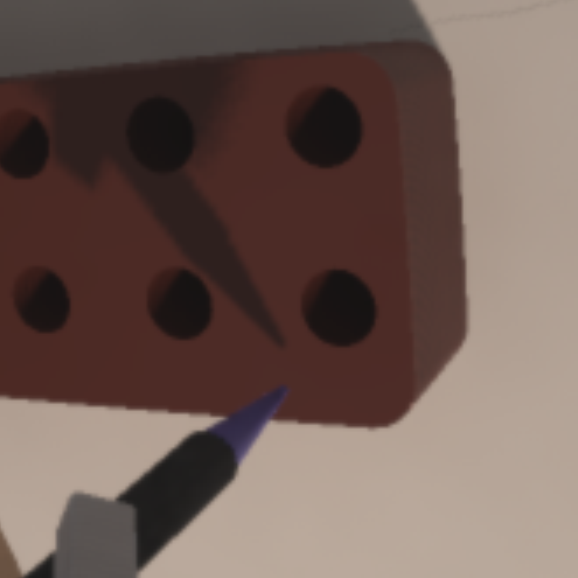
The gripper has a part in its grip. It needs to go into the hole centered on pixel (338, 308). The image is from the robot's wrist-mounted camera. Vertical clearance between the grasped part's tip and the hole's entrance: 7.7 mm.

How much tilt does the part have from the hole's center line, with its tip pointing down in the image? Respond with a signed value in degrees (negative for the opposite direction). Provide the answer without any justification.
-6
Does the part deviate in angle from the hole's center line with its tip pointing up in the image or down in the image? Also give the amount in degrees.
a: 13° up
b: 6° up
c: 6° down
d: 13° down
b
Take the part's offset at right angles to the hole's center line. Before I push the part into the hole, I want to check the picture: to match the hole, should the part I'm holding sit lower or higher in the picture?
higher
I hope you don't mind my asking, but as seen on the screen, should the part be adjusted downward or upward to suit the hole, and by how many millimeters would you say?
Upward, 13.9 mm
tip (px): (283, 389)
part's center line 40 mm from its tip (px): (163, 501)
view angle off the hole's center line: 26°
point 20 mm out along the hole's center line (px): (295, 341)
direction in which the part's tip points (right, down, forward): [0.57, -0.36, 0.74]
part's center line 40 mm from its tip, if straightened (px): (176, 479)
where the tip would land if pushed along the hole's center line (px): (300, 375)
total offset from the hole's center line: 1.53 cm
